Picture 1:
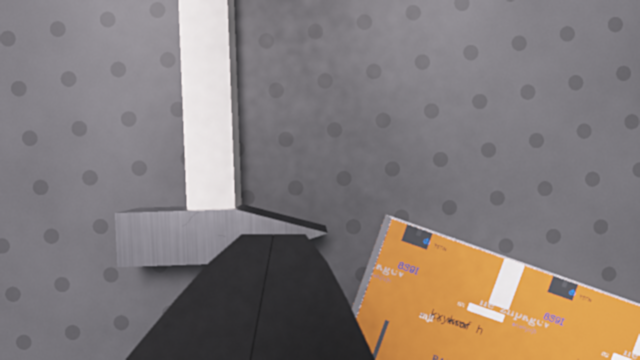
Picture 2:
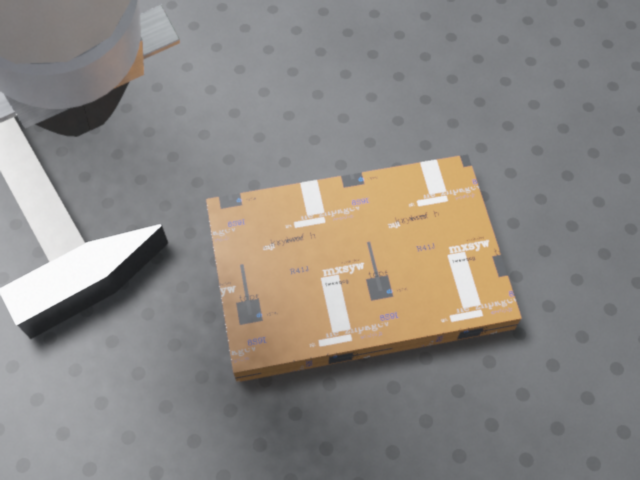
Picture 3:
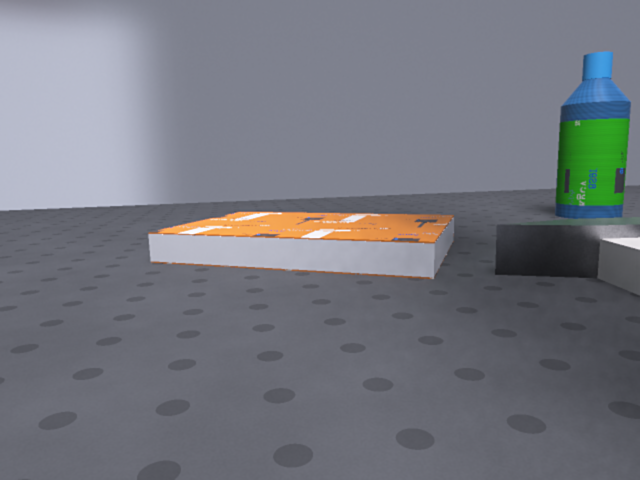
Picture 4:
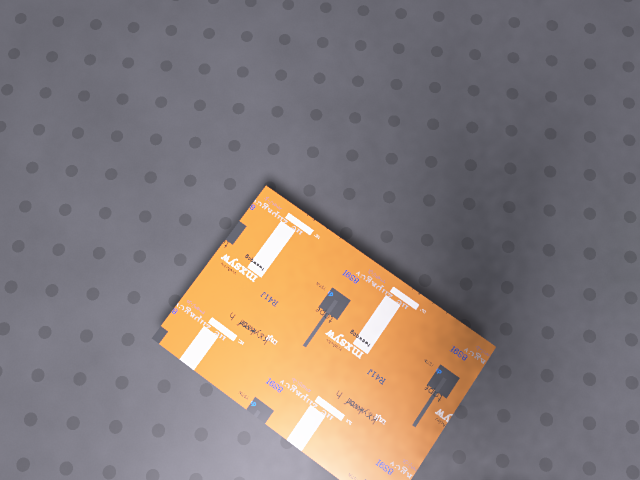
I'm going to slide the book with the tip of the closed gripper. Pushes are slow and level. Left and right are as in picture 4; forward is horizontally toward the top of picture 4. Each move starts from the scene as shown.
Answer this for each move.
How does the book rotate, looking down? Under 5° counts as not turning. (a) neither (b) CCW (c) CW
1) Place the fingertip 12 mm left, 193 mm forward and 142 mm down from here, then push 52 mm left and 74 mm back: c
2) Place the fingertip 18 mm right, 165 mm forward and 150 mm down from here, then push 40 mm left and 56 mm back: c
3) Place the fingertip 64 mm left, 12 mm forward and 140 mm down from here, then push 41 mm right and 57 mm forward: b
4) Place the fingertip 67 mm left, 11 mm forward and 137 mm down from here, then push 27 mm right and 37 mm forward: b
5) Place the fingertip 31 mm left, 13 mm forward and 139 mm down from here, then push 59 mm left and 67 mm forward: c
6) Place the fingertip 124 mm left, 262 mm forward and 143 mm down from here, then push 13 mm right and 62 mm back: b
